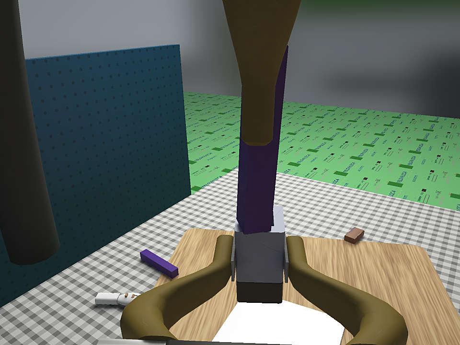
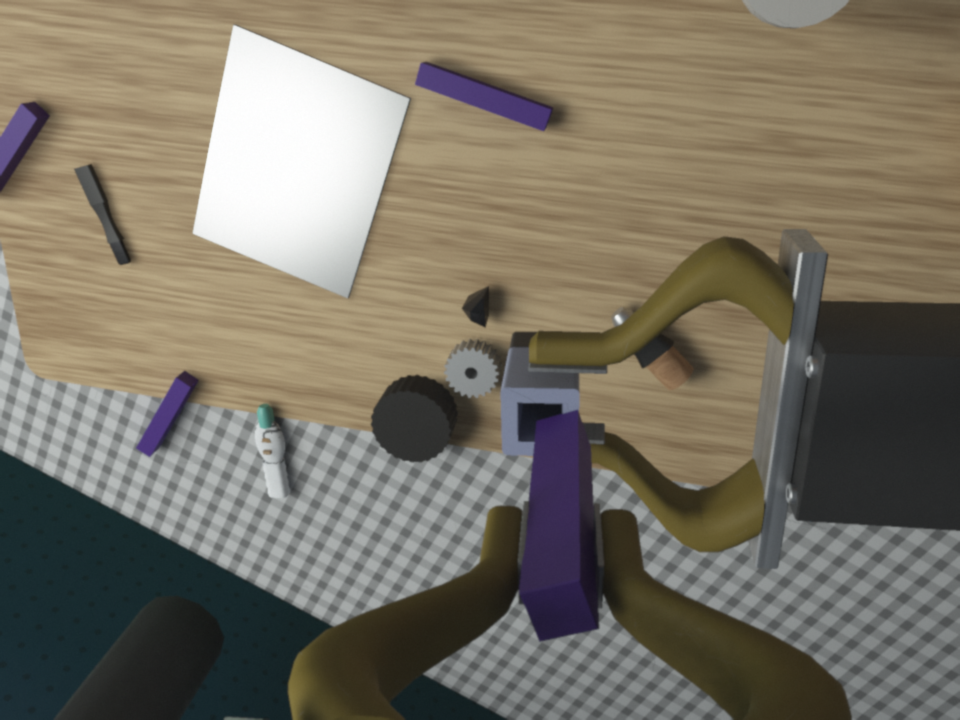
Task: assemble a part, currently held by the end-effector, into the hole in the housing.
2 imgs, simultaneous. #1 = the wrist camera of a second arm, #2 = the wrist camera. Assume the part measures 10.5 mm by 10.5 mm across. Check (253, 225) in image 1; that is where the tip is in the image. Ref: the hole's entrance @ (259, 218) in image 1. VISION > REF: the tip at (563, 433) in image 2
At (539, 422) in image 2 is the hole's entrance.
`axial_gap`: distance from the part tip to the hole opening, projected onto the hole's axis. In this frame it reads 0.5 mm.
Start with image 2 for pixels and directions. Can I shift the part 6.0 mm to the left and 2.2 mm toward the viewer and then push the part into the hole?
No. Tilt the part's tail end 4° away from the viewer, pivoting on its tip. Twist it 19° clockwise, as seen from its tail end. Then make that move, and guide it straight in.

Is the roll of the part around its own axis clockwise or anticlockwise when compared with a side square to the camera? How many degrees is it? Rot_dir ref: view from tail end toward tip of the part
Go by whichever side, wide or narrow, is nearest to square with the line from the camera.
Anticlockwise, 19°

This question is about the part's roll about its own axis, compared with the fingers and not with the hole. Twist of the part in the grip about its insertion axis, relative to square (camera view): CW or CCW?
CCW

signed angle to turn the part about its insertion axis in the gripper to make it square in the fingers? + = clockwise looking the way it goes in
+19°
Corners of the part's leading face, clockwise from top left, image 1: (236, 219), (261, 216), (271, 231), (243, 235)
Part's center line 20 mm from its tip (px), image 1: (256, 178)
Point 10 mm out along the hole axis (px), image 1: (259, 196)
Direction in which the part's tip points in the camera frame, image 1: [-0.03, 0.89, 0.45]
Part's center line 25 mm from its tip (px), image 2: (562, 485)
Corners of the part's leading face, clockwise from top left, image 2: (536, 420), (577, 408), (590, 446), (550, 457)
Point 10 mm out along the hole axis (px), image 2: (538, 443)
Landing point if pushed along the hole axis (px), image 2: (563, 432)
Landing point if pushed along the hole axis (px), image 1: (253, 226)

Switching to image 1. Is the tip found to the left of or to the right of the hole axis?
Left
